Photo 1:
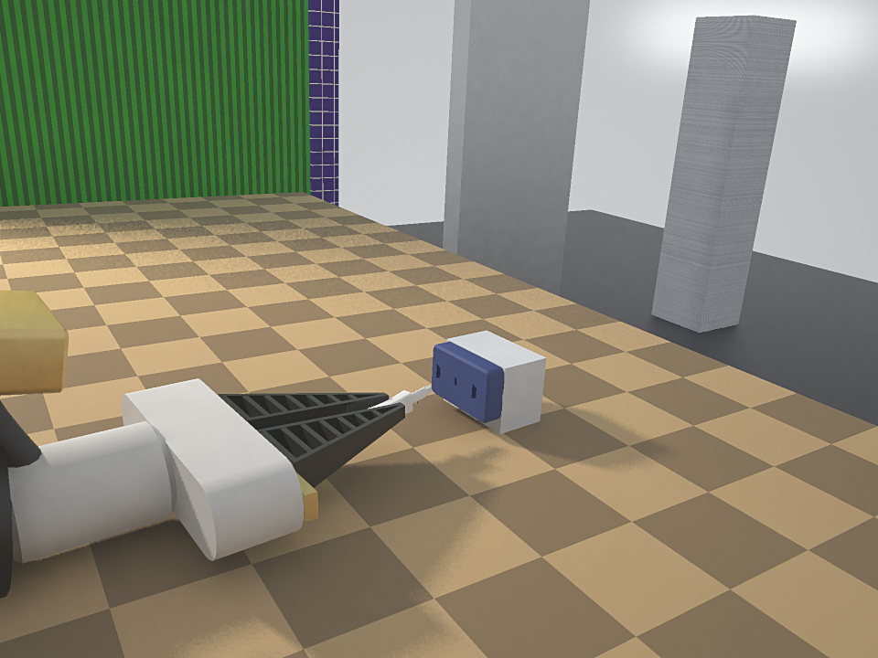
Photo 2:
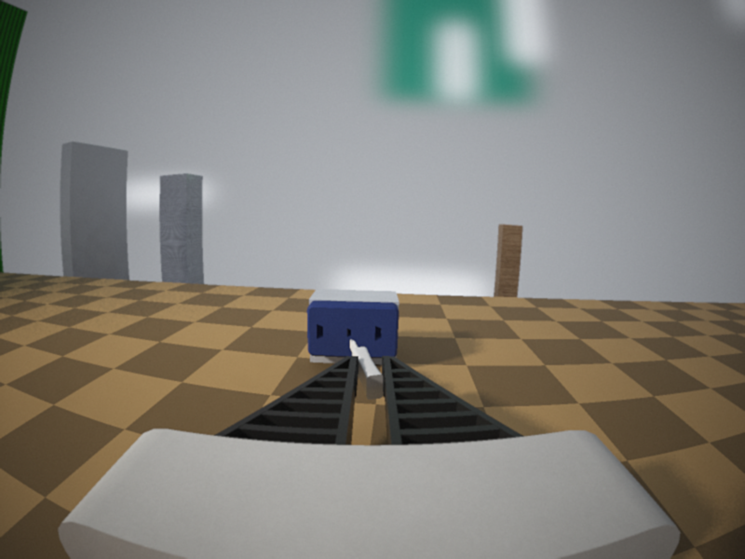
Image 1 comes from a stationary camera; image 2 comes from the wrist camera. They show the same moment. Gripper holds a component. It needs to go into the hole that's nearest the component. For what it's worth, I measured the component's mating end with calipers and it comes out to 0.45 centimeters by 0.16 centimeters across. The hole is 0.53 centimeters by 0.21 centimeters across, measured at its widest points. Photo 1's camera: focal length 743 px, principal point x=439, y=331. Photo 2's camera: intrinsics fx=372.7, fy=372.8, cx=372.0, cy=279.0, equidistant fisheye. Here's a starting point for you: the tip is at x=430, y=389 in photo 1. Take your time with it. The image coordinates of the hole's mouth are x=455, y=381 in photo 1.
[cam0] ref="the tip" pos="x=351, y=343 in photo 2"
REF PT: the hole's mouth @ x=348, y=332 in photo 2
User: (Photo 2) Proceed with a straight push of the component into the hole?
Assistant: Not yet. Swing the component's back end 15 deg to the left, pivoting on its tip. Move the component 2 mm to the left and 1 mm away from the viewer. Then slide it straight in.
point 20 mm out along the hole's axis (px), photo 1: x=426, y=389
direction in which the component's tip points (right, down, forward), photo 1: [0.63, -0.28, 0.73]
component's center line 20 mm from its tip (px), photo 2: x=360, y=359
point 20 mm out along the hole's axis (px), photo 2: x=346, y=345
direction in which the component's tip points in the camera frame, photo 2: [-0.25, -0.22, 0.94]
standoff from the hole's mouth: 19 mm
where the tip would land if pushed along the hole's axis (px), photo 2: x=353, y=331
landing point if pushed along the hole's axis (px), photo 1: x=458, y=381
